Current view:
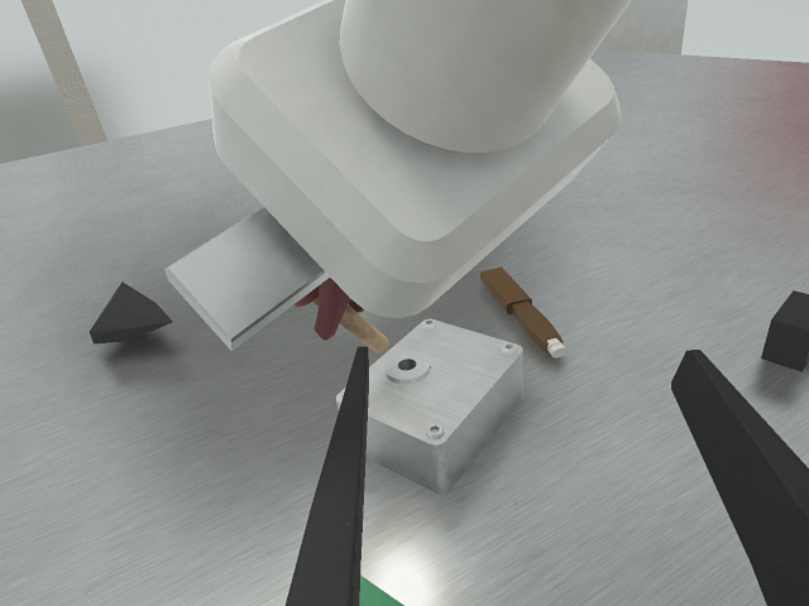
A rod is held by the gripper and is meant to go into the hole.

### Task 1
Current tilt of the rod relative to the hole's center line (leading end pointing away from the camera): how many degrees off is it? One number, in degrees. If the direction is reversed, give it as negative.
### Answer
21

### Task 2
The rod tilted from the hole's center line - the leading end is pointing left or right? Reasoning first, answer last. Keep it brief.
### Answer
Leading end at (381, 345)
30 mm back along its center line: (340, 311)
If it were straight, that would be at (370, 283)
The difference has a component of 33.1 px left
At about 2.57 px/mm, that's 33.1 / 2.57 = 12.9 mm
Its rear end leans asin(12.9 / 30) = 25° that way, so its leading end points right
Answer: Right

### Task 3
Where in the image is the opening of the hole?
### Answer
(407, 364)

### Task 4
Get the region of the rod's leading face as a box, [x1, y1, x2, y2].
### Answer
[373, 336, 389, 353]

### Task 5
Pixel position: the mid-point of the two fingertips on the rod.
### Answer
(341, 317)

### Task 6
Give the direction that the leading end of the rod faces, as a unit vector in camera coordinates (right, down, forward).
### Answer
[0.49, 0.49, 0.73]

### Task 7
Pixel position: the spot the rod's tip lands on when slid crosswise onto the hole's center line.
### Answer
(403, 339)

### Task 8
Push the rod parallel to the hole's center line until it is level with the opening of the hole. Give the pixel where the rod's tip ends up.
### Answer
(385, 370)
